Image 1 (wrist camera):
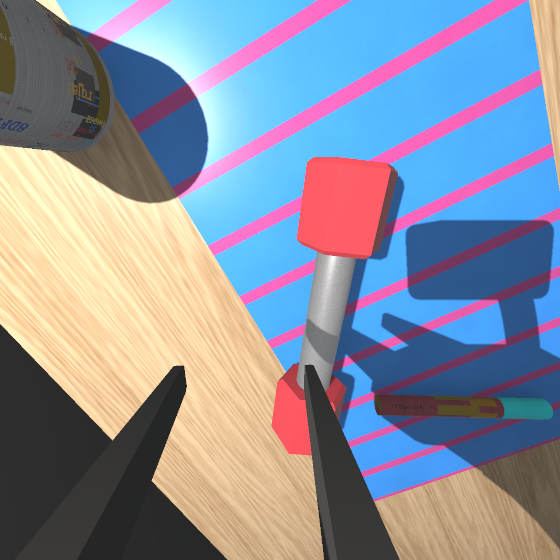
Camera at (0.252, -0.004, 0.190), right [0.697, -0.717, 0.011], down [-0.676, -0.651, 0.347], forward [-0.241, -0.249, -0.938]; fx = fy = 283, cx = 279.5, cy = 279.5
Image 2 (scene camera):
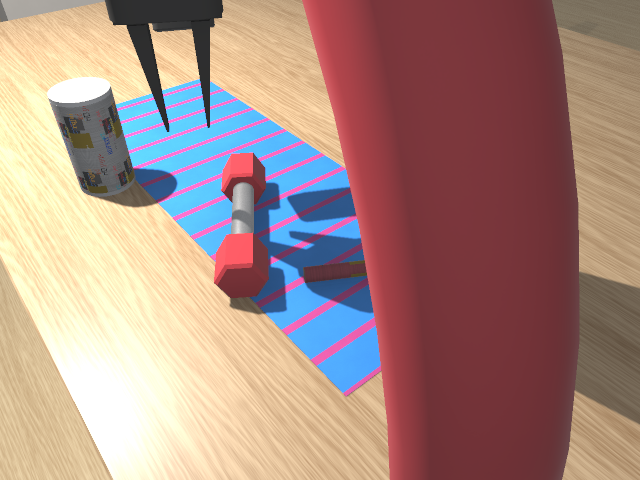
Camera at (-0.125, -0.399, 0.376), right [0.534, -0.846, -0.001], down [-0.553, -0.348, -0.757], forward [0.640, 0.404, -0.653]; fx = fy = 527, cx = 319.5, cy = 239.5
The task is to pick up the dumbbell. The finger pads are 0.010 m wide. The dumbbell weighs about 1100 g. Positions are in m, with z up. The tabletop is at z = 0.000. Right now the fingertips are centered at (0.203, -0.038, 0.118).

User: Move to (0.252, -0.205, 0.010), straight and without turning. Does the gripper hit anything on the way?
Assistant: No

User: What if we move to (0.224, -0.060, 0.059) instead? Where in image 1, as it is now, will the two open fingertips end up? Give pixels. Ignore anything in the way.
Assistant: (280, 299) and (353, 299)

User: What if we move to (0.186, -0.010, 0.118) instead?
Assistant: (78, 357) and (201, 357)

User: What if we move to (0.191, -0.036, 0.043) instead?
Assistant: (211, 299) and (276, 299)

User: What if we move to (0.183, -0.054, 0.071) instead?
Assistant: (216, 355) and (291, 354)

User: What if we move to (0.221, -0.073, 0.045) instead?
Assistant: (294, 307) and (358, 307)

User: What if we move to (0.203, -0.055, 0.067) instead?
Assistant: (244, 326) and (318, 326)

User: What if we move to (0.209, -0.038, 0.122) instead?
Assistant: (195, 372) and (322, 371)
